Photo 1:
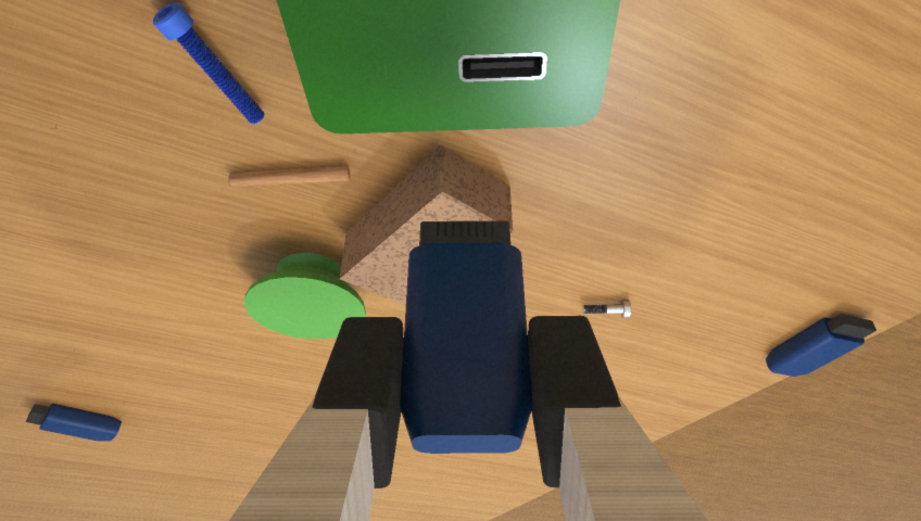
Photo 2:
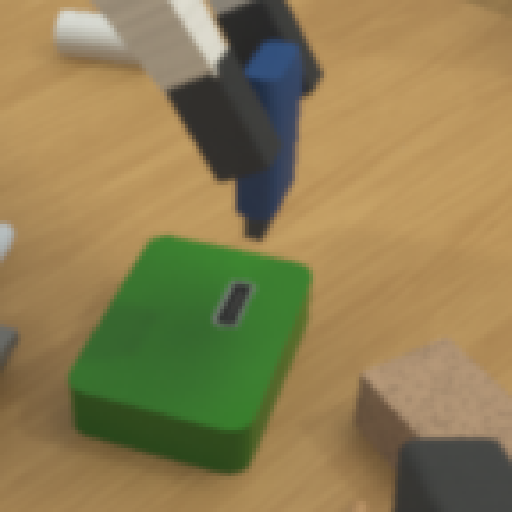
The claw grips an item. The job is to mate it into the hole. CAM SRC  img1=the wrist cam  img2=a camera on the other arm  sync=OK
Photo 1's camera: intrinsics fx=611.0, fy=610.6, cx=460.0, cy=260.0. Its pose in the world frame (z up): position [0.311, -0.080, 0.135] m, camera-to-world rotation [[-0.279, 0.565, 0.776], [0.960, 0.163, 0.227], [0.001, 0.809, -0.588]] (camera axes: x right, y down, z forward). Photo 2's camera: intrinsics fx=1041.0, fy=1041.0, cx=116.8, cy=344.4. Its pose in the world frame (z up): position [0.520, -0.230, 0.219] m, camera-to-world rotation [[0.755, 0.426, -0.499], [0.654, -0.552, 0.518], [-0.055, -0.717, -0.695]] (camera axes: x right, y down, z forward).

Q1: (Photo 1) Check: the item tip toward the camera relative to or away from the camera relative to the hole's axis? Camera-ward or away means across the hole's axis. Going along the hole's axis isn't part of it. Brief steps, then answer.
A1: Photo 1: tip at [464, 228], hole at [502, 67]
Photo 2: tip at [263, 219], hole at [234, 303]
Let g be the gap along the axis, d the offset away from photo 1's camera, and s the offset to the right in photo 1
s ≈ -9.2 mm
In photo 1 it looks 30.4 mm out along the axis: 0.6 g + 0.8 d + 0.04 s = 30.4
In photo 2 it looks 21.3 mm out along the axis: 0.74 g - 0.18 d + 0.64 s = 21.3
Solving: g = 39.0 mm, d = 9.2 mm
Answer: away
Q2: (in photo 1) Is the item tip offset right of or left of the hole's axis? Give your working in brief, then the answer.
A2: Tip at [464, 228], hole at [502, 67]
Gap along the axis ≈ 38.9 mm
Pushed straight in, it lands at [464, 102]
Its miss has a component of 39.5 px left
Scale that way ≈ 4.29 px/mm
Offset = 39.5 / 4.29 = 9.2 mm
Answer: left
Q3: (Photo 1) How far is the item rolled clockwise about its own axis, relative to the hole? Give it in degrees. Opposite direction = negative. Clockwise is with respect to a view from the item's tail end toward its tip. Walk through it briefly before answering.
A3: Across its tip, its midline runs from [420, 228] to [509, 228]
Matched to the hole, that would run from [421, 229] to [509, 227]
So it's rolled about 2° clockwise
Answer: 2
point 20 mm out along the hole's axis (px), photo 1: [506, 127]
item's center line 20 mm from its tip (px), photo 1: [465, 313]
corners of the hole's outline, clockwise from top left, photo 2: [234, 281], [252, 285], [233, 326], [214, 321]
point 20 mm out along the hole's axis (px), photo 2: [235, 249]
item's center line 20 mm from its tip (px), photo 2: [267, 152]
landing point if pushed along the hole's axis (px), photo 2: [257, 331]
